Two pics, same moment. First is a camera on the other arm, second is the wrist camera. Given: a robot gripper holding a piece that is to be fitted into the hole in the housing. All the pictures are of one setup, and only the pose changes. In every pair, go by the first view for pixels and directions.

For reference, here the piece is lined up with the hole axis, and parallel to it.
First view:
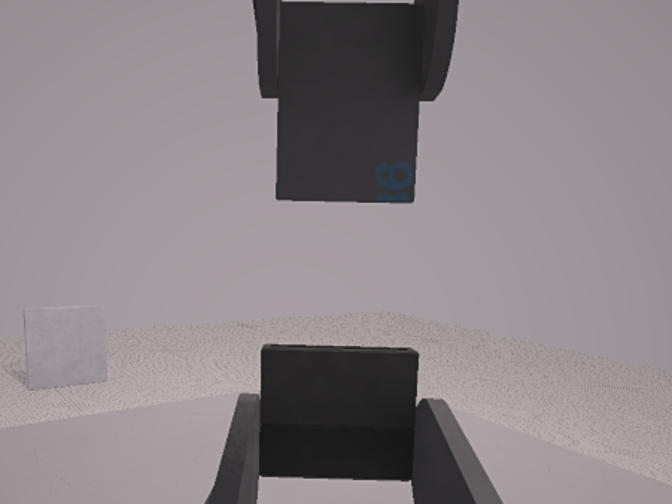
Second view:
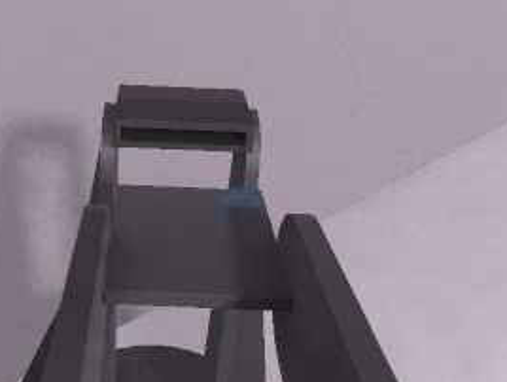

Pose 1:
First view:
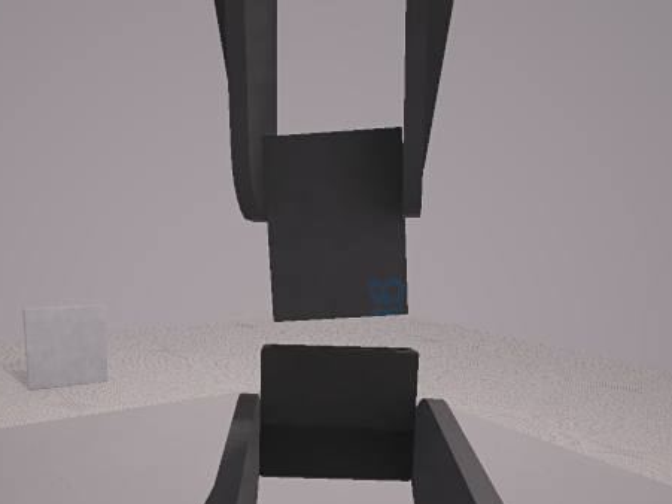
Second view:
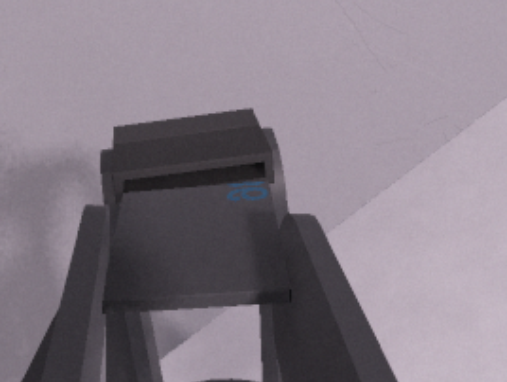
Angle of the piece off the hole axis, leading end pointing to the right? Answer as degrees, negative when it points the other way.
+5
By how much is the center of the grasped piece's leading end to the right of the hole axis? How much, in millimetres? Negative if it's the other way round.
0
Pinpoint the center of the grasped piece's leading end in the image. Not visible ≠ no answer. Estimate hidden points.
[340, 318]
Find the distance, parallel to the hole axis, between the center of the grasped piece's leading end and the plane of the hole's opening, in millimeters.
5 mm

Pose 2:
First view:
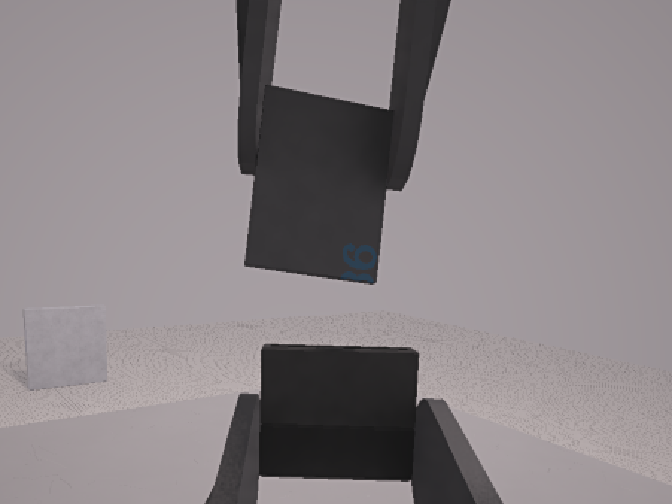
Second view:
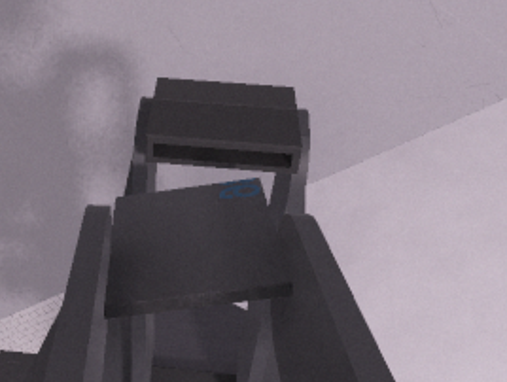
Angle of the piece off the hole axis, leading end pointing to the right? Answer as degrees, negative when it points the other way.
-4
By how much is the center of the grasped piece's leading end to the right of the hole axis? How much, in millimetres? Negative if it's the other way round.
-5
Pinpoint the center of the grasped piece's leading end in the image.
[311, 275]
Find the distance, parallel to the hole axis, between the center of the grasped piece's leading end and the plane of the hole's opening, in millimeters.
13 mm

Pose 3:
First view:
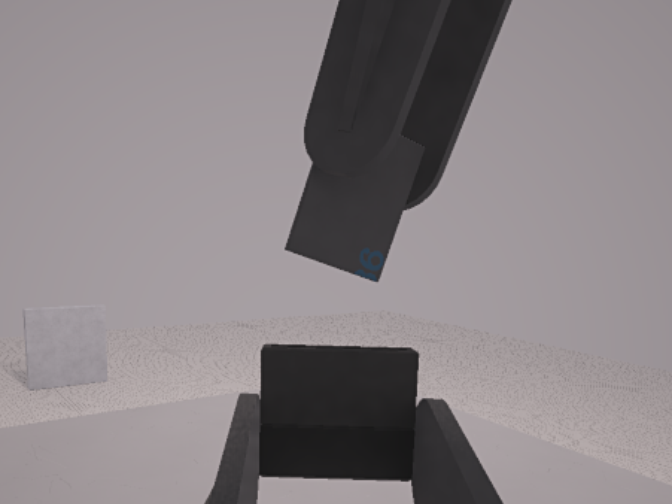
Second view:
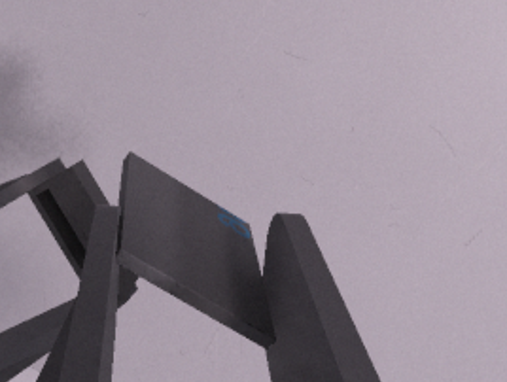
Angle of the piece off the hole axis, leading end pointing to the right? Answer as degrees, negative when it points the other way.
-17
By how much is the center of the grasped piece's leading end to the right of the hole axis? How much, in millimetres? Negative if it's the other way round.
-2
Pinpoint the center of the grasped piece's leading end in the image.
[332, 266]
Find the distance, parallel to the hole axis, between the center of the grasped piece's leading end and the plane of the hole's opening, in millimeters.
15 mm

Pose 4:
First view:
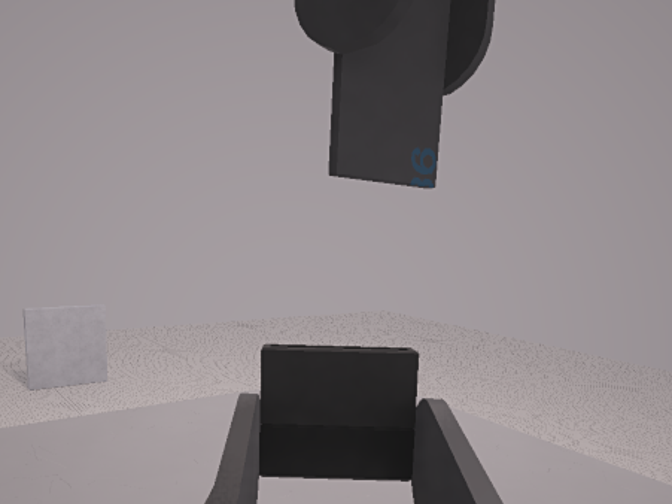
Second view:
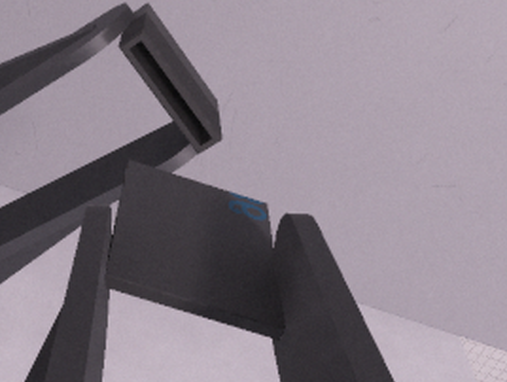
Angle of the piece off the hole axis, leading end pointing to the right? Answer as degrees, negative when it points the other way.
-1
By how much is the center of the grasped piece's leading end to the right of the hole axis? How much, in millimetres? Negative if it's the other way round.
+7
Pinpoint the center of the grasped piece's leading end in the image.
[385, 182]
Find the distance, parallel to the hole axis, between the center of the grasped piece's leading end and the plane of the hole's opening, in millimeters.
29 mm

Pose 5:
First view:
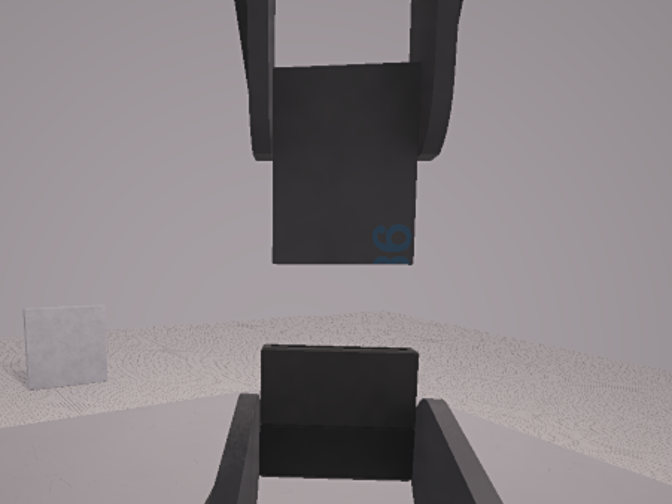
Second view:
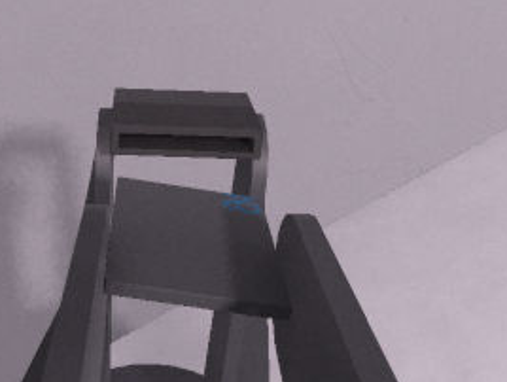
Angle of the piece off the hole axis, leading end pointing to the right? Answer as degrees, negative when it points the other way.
+1
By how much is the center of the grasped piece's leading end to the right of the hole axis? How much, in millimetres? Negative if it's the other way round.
0
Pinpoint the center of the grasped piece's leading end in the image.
[342, 264]
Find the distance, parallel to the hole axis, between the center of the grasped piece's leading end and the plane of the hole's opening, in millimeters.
15 mm
